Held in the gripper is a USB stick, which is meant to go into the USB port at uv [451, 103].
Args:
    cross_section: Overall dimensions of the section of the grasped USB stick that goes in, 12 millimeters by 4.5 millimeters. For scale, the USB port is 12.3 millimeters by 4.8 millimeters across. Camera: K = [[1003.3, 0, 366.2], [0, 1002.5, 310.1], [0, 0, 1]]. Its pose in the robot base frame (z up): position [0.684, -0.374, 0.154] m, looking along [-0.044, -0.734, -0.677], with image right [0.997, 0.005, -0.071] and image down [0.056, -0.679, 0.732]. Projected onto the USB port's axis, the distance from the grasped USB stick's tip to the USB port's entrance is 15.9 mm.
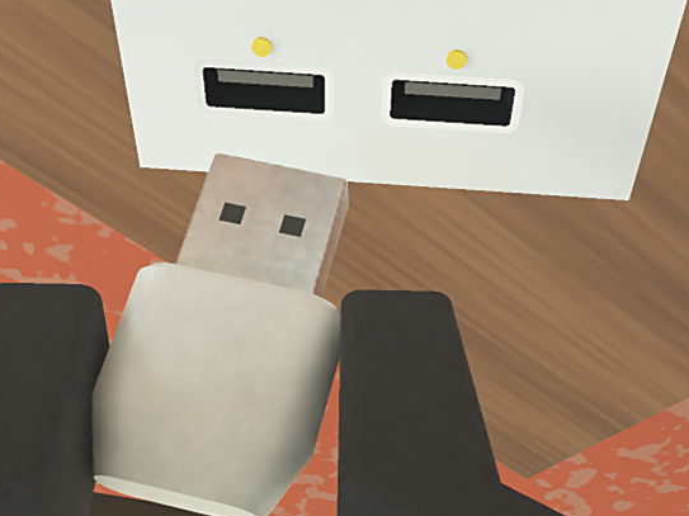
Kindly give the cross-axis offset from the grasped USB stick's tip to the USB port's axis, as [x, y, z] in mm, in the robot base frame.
[14.9, -2.5, 0.0]

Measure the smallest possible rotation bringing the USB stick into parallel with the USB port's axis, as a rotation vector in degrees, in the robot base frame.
[-18, 10, 0]

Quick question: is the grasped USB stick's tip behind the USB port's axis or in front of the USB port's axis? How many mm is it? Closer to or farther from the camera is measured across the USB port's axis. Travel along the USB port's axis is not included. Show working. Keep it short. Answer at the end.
Tip at (283, 177), USB port at (451, 103)
Gap along the axis ≈ 15.9 mm
Pushed straight in, it lands at (303, 75)
Its miss has a component of 11.4 px toward the viewer
Scale that way ≈ 8.39 px/mm
Offset = 11.4 / 8.39 = 1.4 mm
So: 1.4 mm in front

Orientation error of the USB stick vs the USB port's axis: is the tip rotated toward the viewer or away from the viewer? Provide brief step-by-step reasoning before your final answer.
If it were straight, the USB stick would be seen about 41° from end-on
It's seen about 61° from end-on
Its rear end leans 61 - 41 = 20° away from the viewer, so its tip points toward the viewer
So: toward

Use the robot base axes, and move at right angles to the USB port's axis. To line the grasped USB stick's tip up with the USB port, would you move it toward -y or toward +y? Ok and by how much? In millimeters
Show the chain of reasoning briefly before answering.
Move to the right ≈ 15.0 mm, along [1.00, -0.08, 0.00]
Move away from the viewer ≈ 1.4 mm, along [-0.08, -1.00, 0.00]
y: 15.0 × -0.08 + 1.4 × -1.0 = -2.6 mm
So: 2.6 mm -y

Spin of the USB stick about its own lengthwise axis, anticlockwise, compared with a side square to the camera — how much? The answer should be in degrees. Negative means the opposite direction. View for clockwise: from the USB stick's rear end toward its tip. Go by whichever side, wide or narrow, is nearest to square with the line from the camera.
15

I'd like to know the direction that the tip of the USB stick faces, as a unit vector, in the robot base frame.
[0.17, 0.31, -0.93]

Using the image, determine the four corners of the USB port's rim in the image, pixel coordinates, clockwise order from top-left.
(391, 78), (516, 86), (509, 126), (389, 118)

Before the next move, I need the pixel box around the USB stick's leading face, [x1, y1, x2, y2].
[214, 150, 349, 203]

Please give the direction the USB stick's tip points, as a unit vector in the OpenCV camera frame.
[0.24, -0.89, 0.40]

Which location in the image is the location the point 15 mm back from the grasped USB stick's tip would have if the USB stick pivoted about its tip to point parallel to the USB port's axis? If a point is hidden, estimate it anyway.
(259, 300)

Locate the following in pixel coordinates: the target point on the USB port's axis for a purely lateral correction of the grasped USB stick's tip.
(449, 207)
